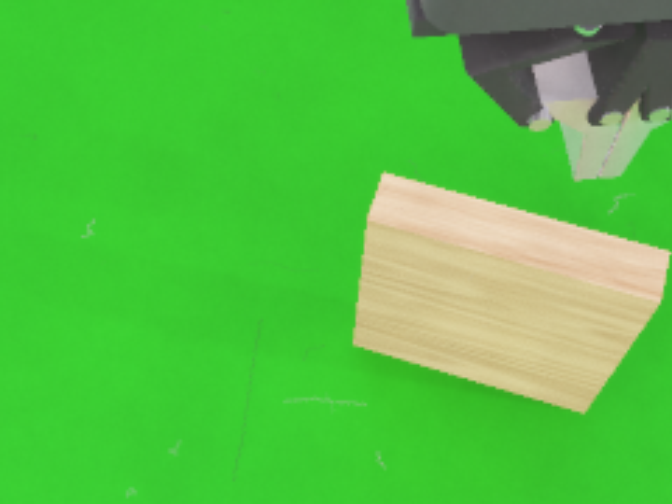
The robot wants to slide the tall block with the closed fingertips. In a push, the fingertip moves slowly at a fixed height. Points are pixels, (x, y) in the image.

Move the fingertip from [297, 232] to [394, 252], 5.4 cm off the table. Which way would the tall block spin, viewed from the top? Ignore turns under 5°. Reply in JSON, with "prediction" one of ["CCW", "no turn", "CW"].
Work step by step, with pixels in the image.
In the image, it goes mostly right.
The center of mass is at [492, 303]. Projected to the push's height, it's at [504, 273].
The push's line passes through the center of mass.
Pushing right, through the center of mass, slides it with almost no turn.
Answer: {"prediction": "no turn"}
